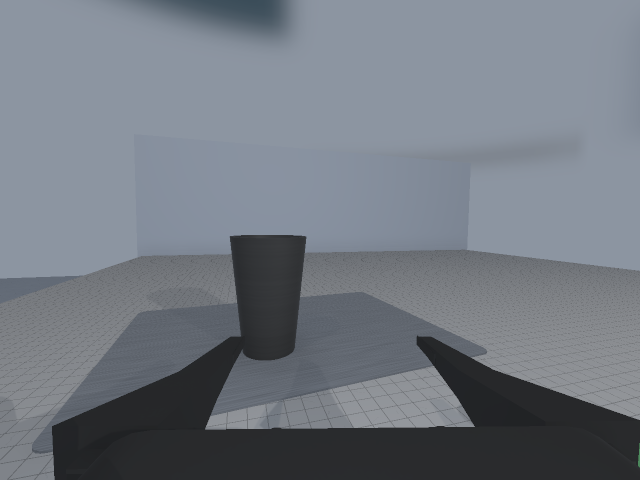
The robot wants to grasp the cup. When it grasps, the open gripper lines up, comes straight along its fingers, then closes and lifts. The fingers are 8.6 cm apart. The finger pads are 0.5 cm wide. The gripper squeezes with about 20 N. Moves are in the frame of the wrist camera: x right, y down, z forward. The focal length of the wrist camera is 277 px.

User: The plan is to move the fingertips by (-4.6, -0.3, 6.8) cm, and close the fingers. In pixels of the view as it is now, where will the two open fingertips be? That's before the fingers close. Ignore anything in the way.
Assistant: (207, 303) and (323, 303)

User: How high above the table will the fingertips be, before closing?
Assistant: 4.3 cm

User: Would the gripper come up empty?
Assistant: Yes

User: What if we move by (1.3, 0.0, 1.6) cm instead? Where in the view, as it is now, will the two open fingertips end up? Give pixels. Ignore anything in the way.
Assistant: (277, 329) and (430, 329)

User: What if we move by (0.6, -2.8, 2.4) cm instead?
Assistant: (266, 277) and (413, 278)

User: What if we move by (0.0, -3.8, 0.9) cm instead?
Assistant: (249, 261) and (410, 263)

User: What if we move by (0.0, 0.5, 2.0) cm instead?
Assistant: (254, 335) and (404, 335)

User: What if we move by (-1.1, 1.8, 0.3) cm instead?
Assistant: (224, 373) and (392, 372)

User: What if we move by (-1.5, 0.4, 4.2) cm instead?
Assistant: (240, 322) and (372, 323)

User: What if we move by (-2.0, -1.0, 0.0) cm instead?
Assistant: (204, 321) and (376, 321)

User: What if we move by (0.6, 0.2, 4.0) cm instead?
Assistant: (270, 321) and (403, 321)
